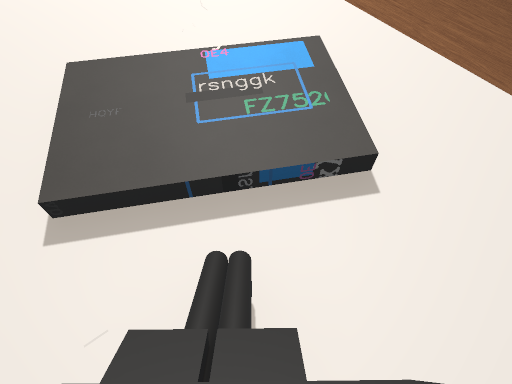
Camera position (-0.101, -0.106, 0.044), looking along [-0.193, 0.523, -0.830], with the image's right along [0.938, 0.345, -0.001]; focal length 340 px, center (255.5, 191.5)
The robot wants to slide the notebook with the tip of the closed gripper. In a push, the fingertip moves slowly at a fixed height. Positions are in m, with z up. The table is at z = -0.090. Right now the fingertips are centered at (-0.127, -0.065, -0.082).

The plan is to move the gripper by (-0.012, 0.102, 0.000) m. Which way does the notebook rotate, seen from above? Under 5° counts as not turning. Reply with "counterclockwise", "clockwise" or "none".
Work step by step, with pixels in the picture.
The push goes from (229, 272) to (281, 97).
In the picture, it goes mostly up.
The center of mass is at (207, 112).
The push's line passes right of the center of mass.
Pushing up, right of the center of mass, turns it counterclockwise.
Answer: counterclockwise
